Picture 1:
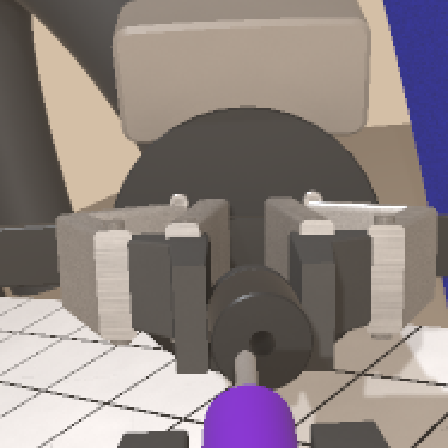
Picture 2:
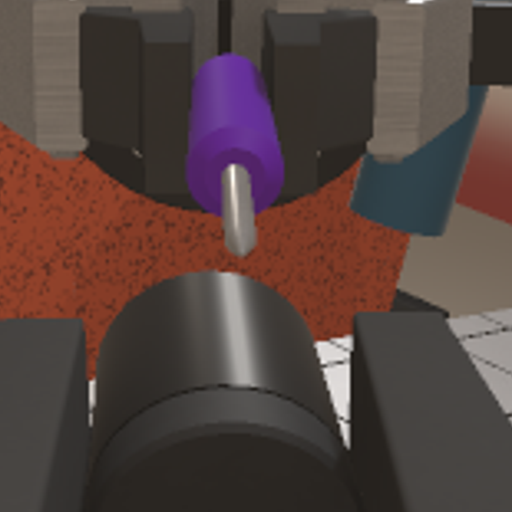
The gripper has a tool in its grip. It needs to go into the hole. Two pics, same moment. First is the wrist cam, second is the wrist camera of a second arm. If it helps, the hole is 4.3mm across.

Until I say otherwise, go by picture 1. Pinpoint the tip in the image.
(245, 351)
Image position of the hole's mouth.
(262, 343)
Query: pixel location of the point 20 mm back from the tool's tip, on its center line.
(247, 403)
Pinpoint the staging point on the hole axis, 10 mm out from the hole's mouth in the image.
(268, 361)
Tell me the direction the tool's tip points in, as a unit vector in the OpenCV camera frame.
[-0.01, -0.39, 0.92]
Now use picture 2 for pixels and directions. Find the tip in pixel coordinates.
(241, 255)
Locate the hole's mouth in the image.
(207, 372)
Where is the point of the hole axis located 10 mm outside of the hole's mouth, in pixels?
(201, 319)
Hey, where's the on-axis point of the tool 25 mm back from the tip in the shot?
(235, 179)
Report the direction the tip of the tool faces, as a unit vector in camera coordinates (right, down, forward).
[0.00, 0.39, -0.92]
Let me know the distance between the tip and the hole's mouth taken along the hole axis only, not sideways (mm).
15.6 mm
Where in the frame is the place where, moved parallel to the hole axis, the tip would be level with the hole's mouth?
(257, 328)
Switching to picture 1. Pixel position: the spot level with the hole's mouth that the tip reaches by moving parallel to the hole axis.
(238, 323)
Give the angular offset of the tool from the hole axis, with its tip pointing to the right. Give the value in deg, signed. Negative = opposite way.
+3.2
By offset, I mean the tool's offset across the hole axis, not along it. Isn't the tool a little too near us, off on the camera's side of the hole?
Yes
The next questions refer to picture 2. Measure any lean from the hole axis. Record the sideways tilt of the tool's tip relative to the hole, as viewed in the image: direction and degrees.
Left, 2.6°
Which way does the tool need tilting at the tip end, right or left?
Right
